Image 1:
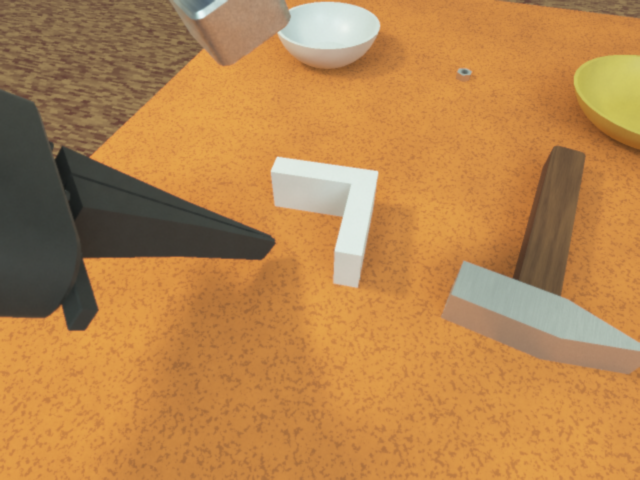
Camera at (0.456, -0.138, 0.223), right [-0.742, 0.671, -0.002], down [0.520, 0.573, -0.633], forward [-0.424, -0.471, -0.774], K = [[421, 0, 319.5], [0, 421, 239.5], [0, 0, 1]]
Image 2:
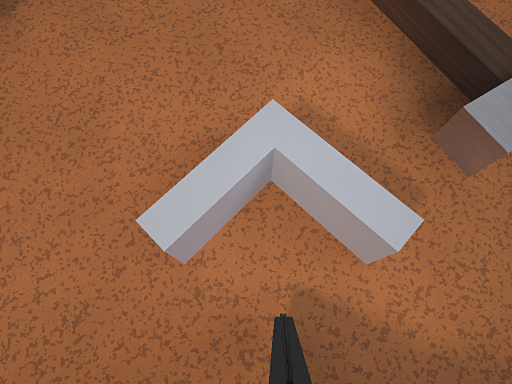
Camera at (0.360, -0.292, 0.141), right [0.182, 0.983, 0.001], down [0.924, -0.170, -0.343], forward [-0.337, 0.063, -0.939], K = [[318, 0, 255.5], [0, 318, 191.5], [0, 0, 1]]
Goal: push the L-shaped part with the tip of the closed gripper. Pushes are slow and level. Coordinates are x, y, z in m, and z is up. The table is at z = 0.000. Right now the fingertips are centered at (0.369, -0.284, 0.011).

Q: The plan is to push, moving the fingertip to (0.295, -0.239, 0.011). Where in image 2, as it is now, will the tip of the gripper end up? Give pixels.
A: (343, 139)

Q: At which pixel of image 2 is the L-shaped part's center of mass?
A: (275, 190)

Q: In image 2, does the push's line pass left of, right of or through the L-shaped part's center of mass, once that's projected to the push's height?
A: Right of it

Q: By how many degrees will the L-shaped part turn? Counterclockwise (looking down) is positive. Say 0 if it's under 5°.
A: 47
